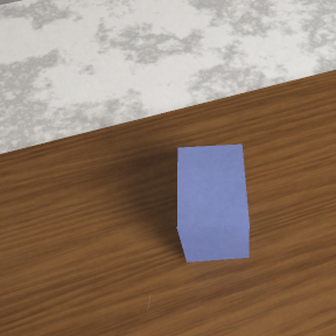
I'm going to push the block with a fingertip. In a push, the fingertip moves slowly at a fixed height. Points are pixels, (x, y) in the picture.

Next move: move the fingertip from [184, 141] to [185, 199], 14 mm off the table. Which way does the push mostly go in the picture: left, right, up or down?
down

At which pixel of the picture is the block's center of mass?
[214, 203]

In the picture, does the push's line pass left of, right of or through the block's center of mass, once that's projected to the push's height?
Left of it

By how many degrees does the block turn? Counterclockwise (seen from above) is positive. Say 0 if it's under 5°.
26
